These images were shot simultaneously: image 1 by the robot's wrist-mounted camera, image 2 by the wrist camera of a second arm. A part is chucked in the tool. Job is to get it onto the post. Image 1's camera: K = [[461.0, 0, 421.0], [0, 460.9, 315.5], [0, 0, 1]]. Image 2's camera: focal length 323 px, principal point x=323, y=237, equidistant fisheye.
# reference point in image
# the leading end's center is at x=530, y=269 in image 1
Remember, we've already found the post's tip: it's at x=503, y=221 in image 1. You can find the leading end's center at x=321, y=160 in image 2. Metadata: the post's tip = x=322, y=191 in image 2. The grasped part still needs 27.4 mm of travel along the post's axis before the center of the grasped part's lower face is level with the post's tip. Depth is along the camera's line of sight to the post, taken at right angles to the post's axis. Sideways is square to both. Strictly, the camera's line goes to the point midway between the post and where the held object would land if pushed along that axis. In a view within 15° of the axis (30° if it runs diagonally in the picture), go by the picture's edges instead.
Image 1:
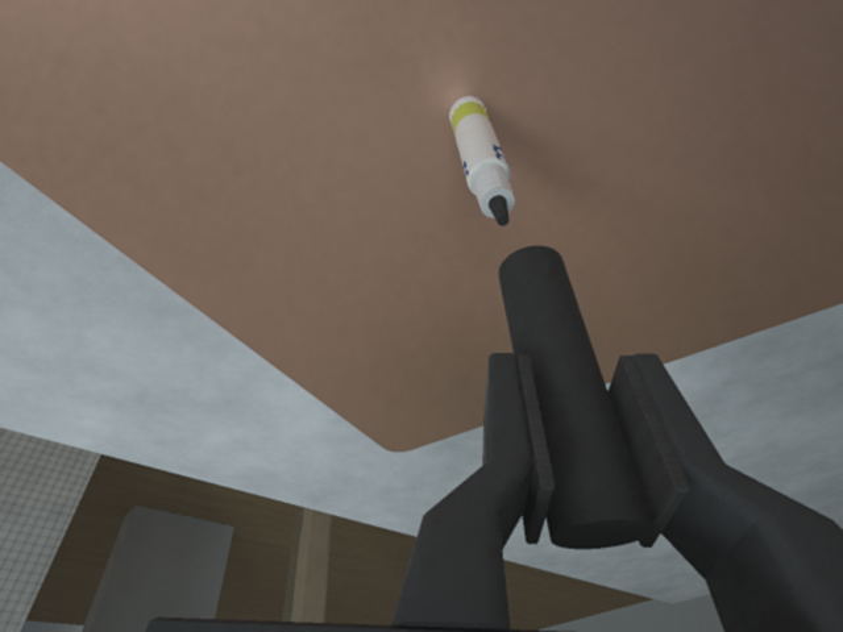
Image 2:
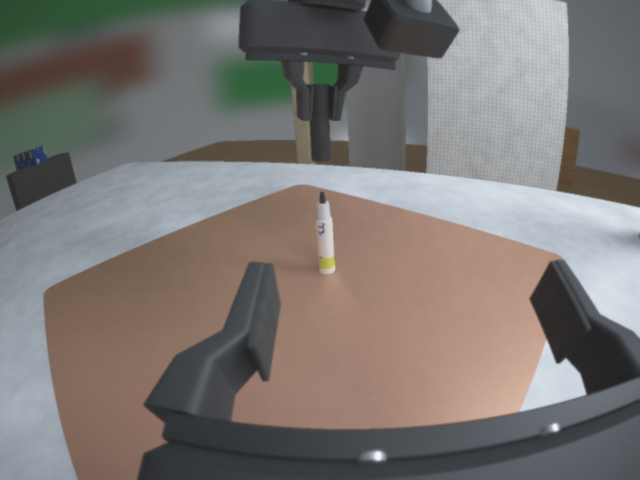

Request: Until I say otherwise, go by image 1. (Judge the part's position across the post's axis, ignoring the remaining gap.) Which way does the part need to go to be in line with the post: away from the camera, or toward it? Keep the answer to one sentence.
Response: It needs to go away from the camera.

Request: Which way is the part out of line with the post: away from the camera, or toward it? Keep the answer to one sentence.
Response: It is out of line toward the camera.

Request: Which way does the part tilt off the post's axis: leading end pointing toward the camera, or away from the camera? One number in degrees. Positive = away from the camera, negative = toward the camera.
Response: -2

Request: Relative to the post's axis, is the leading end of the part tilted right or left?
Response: Right

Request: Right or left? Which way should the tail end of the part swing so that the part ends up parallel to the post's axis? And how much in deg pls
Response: 3 deg right
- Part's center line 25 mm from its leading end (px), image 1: x=553, y=357
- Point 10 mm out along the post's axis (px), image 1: x=510, y=242
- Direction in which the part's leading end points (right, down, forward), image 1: [-0.03, -0.75, 0.66]
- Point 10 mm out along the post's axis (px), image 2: x=321, y=180
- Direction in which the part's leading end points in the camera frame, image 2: [0.04, 0.92, 0.39]
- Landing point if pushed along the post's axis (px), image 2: x=323, y=193
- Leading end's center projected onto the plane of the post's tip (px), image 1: x=507, y=205
